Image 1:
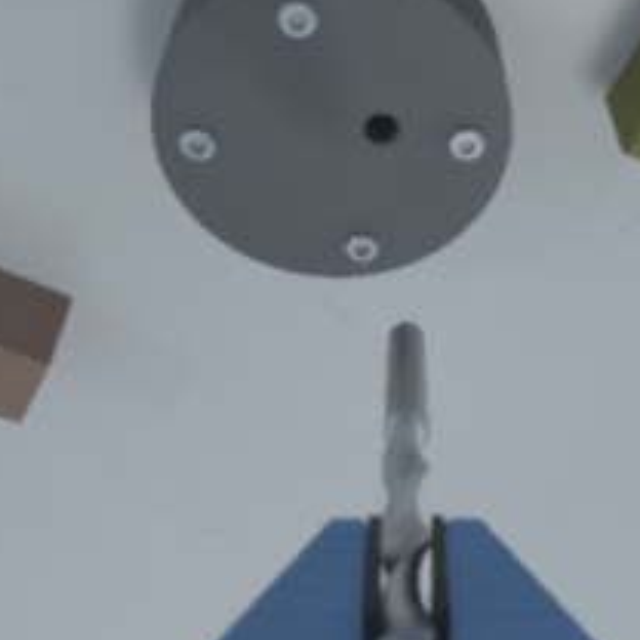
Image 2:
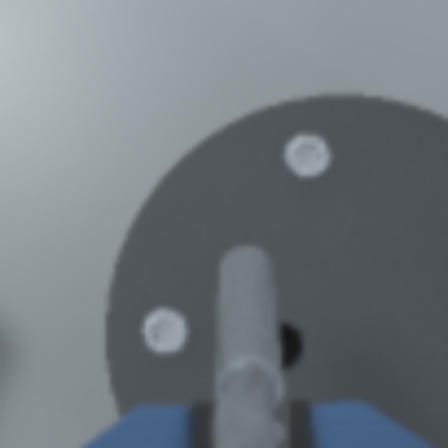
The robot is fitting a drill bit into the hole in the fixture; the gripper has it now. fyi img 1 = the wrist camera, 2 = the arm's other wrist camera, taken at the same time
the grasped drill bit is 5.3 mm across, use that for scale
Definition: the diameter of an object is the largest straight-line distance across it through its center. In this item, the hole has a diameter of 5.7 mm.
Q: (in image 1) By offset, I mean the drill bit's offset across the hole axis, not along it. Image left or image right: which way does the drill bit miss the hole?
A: Image right
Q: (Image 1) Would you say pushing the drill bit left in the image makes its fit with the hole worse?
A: No
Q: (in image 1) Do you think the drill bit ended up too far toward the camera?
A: No
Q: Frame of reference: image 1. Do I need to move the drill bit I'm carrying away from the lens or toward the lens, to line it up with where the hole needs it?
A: I need to move it toward the lens.
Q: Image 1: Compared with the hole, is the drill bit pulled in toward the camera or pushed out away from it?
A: Pushed out
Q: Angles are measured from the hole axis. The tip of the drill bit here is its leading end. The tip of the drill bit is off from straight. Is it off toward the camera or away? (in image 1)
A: away
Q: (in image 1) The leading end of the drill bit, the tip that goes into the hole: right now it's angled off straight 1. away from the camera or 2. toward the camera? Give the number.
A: 1
